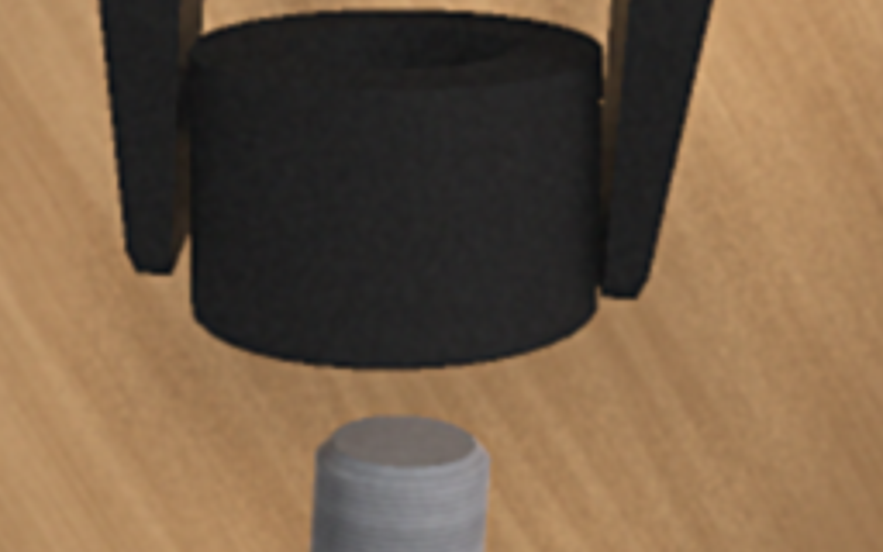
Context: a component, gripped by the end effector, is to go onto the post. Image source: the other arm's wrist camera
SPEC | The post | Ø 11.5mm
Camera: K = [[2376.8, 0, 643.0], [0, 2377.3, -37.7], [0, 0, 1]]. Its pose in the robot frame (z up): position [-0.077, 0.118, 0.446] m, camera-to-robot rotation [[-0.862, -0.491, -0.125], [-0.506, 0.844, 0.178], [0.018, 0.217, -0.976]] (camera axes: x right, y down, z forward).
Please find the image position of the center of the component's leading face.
[396, 305]
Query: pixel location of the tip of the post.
[404, 440]
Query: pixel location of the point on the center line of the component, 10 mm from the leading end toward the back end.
[397, 151]
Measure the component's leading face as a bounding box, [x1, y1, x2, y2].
[190, 248, 597, 372]
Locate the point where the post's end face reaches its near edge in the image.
[402, 467]
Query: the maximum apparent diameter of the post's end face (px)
143 px
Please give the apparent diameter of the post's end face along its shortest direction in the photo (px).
52 px
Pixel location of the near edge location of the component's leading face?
[391, 372]
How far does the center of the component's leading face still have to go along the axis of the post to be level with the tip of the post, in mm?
10.1 mm
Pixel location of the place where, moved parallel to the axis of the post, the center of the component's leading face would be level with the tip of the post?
[386, 456]
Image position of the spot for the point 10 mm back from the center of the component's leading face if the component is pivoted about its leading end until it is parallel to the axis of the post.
[406, 152]
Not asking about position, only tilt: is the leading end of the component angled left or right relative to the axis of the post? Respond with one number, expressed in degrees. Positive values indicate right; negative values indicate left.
3
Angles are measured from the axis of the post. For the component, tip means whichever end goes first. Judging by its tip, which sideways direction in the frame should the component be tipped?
Left
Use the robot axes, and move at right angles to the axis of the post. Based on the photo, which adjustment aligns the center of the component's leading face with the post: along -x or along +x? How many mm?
-x, 0.9 mm
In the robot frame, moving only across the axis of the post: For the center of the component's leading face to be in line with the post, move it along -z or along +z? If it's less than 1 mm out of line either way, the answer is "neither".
-z
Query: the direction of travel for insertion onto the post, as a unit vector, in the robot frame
[-0.44, 0.90, 0.06]
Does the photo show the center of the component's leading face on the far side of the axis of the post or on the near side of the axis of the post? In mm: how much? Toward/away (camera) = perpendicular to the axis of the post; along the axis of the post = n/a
Near side, 3.0 mm
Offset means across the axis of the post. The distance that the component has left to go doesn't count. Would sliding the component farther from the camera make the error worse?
No
